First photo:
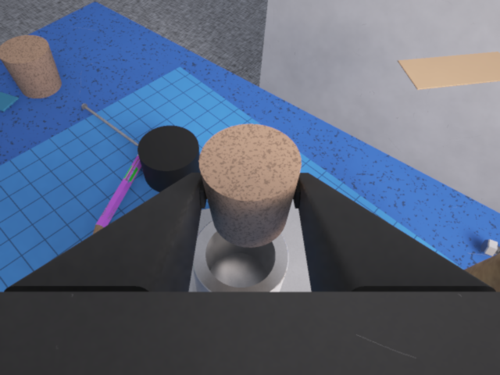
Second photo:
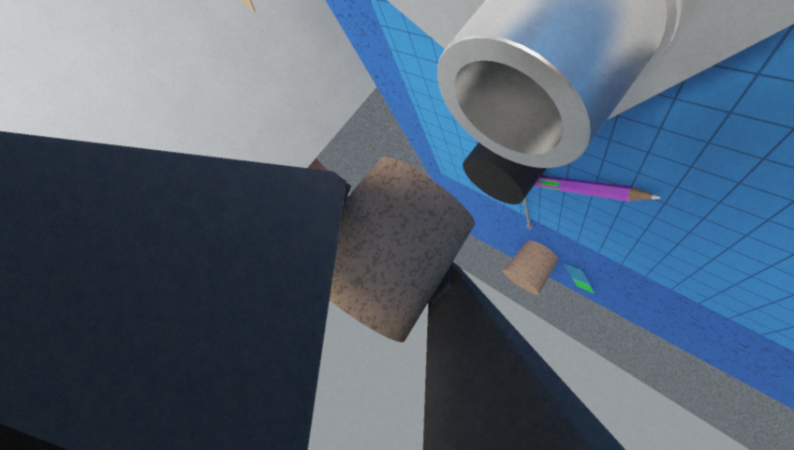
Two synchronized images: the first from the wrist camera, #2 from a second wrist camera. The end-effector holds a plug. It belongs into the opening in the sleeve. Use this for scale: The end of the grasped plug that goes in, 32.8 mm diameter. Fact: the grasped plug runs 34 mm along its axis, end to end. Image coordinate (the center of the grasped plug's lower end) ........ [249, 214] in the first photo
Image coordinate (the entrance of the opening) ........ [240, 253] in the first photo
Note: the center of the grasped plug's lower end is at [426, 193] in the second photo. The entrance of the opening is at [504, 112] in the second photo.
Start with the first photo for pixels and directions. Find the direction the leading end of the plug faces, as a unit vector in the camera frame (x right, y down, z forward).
[-0.01, 0.60, 0.80]
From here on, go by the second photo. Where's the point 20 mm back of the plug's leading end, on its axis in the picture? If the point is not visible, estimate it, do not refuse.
[382, 254]
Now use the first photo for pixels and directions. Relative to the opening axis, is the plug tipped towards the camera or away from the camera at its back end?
Away
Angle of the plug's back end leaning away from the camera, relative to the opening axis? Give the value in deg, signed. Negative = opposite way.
1.6
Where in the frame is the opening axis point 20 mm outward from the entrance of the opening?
[242, 233]
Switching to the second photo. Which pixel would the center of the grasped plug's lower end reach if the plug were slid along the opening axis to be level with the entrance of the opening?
[492, 108]
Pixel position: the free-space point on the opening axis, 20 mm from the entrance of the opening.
[461, 167]
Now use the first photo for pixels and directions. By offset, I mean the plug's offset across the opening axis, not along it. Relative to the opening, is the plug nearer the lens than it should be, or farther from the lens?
Farther
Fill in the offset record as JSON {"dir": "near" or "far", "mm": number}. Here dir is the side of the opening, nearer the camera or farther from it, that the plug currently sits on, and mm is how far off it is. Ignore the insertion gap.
{"dir": "far", "mm": 3}
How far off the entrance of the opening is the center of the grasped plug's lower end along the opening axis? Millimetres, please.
31 mm
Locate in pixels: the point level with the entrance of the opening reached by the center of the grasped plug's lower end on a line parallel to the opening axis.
[245, 248]
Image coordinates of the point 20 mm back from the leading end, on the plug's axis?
[249, 184]
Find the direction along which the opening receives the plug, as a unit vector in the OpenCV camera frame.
[-0.06, 0.58, 0.81]
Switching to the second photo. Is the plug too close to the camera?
No.
